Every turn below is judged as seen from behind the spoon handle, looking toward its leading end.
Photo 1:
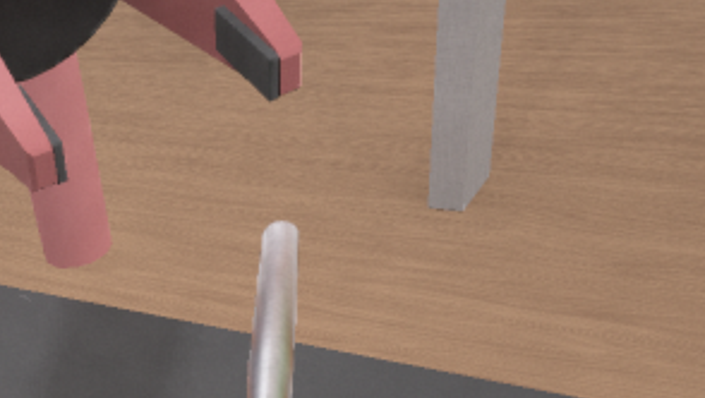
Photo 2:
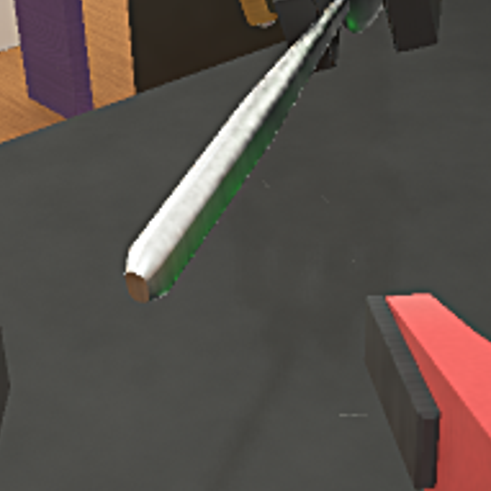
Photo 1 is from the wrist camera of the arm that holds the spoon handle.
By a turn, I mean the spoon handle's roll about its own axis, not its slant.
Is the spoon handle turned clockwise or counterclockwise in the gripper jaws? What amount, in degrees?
counterclockwise, 12 deg
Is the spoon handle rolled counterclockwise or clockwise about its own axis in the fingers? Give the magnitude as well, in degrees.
counterclockwise, 12 deg
